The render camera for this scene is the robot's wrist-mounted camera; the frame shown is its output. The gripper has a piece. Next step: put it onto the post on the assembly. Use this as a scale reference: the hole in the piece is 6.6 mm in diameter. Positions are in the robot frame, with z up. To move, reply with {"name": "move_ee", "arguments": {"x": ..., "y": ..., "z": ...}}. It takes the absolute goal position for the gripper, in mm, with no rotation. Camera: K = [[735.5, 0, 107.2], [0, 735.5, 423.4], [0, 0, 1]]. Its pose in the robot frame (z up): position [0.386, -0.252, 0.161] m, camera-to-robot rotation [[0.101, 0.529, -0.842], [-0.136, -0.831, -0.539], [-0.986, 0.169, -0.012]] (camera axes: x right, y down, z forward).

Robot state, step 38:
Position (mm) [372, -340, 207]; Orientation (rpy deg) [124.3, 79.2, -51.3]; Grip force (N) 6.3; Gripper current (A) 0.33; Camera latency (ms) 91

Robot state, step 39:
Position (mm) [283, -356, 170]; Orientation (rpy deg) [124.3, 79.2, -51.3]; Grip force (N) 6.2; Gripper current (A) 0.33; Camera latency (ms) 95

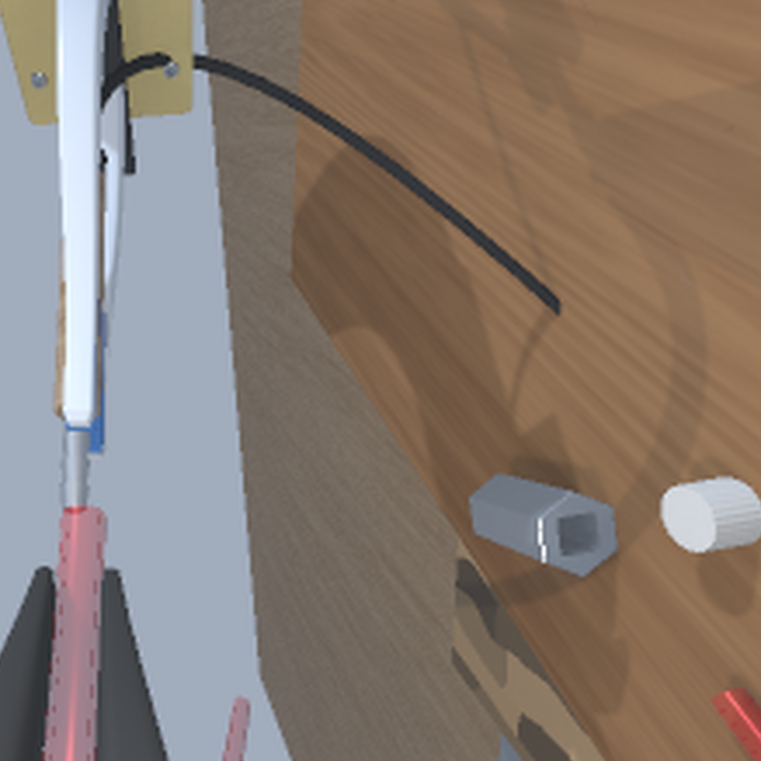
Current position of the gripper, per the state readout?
[283, -356, 170]
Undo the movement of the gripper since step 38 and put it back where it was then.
{"name": "move_ee", "arguments": {"x": 372, "y": -340, "z": 207}}
